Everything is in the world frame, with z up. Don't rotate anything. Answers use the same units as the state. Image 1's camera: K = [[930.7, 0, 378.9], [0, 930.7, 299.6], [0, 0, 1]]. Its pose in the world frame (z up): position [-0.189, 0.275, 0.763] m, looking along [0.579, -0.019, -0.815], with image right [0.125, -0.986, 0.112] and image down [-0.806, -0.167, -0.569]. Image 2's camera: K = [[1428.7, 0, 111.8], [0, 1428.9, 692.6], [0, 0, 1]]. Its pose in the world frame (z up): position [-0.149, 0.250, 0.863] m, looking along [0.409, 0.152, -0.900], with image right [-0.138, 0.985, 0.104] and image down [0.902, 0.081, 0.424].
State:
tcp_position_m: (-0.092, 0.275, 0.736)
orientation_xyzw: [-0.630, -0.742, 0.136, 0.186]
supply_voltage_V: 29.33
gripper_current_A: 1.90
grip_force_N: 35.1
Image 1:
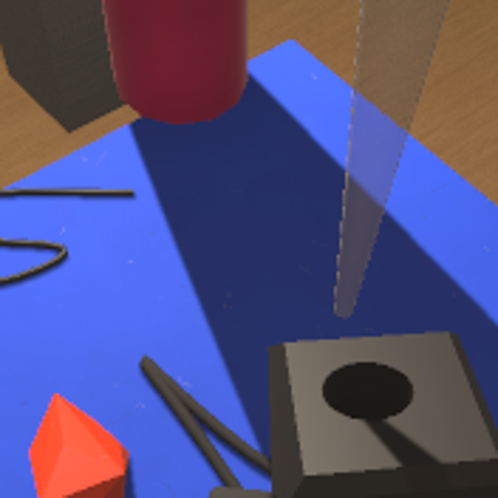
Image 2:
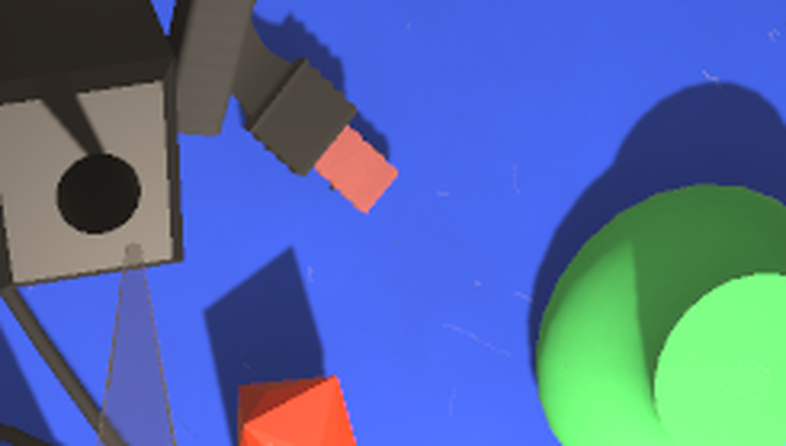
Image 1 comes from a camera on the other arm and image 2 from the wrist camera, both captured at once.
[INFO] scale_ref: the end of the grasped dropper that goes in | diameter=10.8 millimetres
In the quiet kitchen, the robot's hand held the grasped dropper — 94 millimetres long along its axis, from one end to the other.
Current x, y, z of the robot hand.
(-0.092, 0.275, 0.736)
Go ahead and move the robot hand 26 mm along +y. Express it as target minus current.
(0.000, 0.026, 0.000)
